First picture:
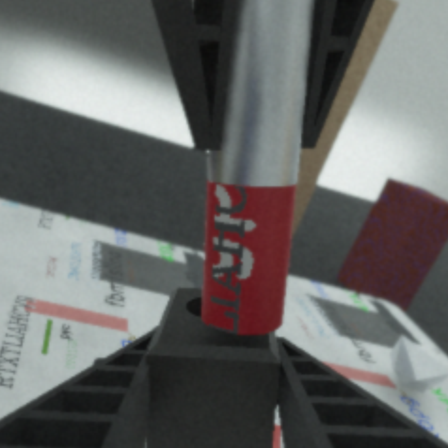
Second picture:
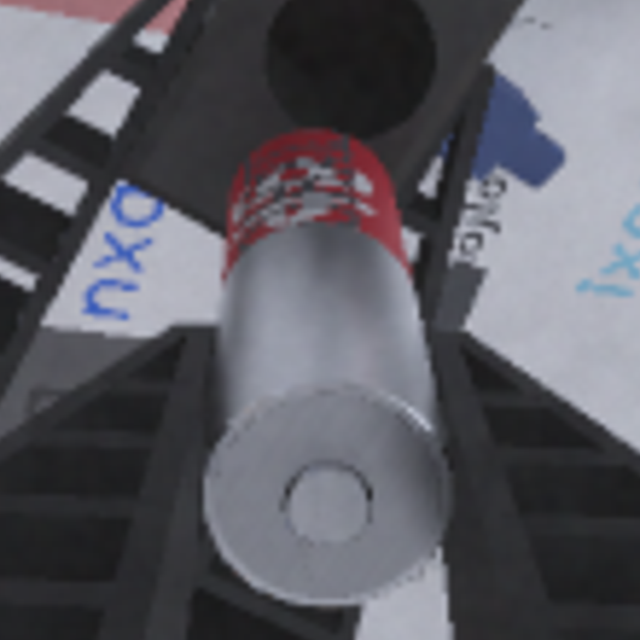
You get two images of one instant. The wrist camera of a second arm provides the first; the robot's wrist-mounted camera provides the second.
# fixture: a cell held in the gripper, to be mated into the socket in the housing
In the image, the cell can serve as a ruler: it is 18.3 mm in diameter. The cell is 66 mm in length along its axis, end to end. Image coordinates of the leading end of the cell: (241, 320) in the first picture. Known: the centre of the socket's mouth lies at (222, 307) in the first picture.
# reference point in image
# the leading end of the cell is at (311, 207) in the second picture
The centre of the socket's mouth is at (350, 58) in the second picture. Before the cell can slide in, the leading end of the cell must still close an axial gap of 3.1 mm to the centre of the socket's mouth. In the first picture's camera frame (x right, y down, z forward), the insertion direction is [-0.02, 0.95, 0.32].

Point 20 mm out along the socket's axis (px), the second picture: (356, 106)
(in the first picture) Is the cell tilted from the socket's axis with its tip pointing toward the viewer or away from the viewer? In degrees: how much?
Toward, 0.3°
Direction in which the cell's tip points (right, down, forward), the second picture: [0.03, -0.30, 0.95]
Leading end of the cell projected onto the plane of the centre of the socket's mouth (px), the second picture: (311, 198)
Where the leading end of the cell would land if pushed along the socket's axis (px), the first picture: (241, 332)
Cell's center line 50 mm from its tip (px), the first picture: (258, 81)
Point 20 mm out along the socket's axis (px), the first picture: (225, 230)
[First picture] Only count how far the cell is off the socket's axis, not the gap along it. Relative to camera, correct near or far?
Far
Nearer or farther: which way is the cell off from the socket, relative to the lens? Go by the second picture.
Farther
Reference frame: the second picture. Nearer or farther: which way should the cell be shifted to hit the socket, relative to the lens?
Nearer
